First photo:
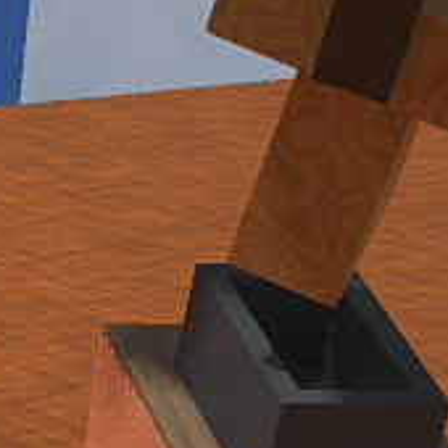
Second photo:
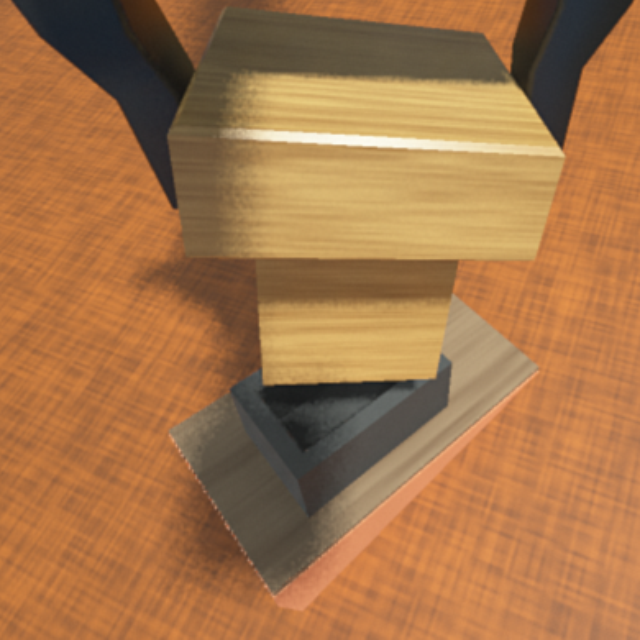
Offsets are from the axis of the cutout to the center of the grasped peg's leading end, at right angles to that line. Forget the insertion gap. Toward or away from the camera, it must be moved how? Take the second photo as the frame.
Away from the camera
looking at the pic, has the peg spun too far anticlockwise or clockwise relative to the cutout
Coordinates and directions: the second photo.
clockwise
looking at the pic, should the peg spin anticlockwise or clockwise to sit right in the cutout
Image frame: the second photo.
anticlockwise
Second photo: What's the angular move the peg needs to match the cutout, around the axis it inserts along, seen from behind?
34 degrees counterclockwise
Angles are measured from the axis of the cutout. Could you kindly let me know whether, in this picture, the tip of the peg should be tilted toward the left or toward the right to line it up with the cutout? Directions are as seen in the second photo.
The tip should be tilted toward the right.
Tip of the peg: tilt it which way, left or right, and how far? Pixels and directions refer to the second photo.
7° to the right
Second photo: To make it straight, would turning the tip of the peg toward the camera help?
No
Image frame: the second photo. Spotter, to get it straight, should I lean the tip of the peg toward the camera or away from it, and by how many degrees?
Away from the camera, 7°
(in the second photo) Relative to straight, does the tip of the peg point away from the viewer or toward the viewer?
toward
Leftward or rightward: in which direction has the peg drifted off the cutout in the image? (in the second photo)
Rightward
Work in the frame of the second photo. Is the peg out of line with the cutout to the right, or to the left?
right
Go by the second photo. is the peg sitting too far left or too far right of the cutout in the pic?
too far right
